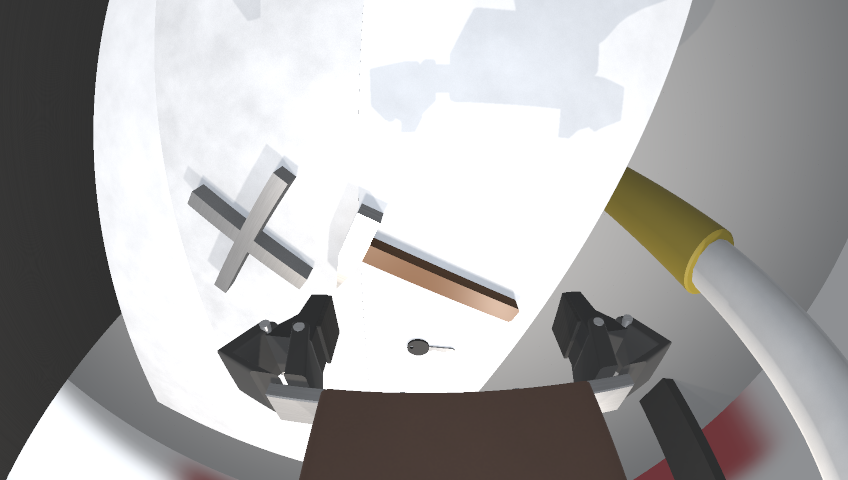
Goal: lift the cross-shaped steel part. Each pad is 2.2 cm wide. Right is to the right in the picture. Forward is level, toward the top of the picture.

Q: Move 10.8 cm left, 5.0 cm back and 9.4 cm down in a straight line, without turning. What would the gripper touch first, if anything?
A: Nothing
